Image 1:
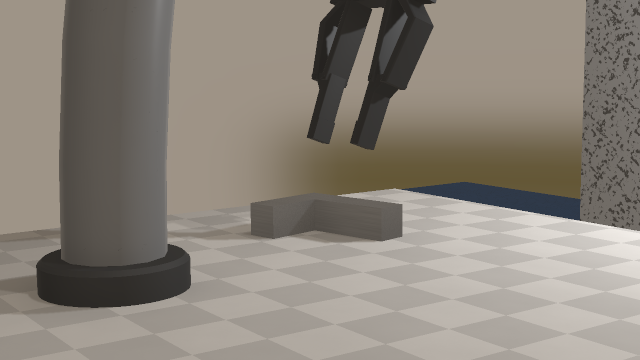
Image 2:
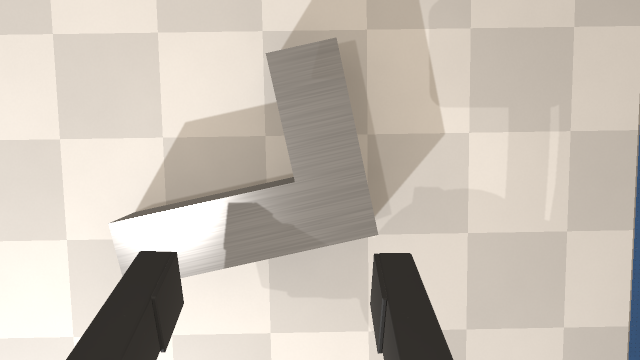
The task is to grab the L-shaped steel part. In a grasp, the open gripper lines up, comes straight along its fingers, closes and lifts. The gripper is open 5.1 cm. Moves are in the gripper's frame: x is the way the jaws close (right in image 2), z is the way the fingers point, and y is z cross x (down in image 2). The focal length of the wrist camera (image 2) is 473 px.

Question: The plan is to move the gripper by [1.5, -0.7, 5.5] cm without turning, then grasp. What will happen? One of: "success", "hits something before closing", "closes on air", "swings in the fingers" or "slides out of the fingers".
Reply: hits something before closing
